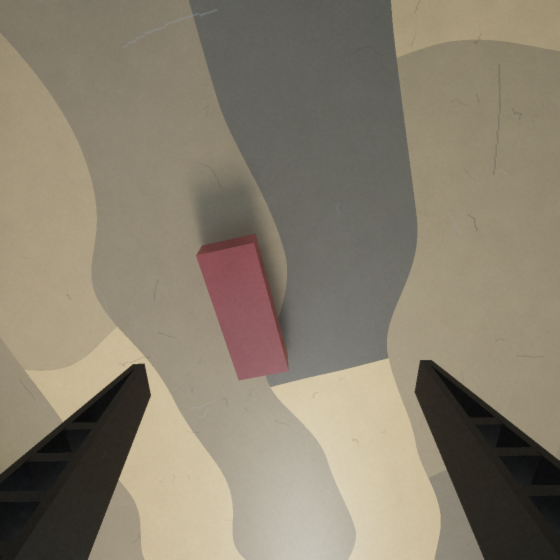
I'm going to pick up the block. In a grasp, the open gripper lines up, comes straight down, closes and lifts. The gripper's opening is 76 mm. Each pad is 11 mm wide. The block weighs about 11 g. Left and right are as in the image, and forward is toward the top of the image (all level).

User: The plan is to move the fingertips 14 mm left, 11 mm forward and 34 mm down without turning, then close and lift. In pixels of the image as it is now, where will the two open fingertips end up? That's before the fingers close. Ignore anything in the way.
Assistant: (135, 293) and (350, 290)

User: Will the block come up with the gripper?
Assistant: No.

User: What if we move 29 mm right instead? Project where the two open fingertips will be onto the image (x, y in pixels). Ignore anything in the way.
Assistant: (251, 379) and (520, 376)

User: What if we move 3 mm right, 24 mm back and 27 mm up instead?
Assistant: (140, 529) and (453, 525)
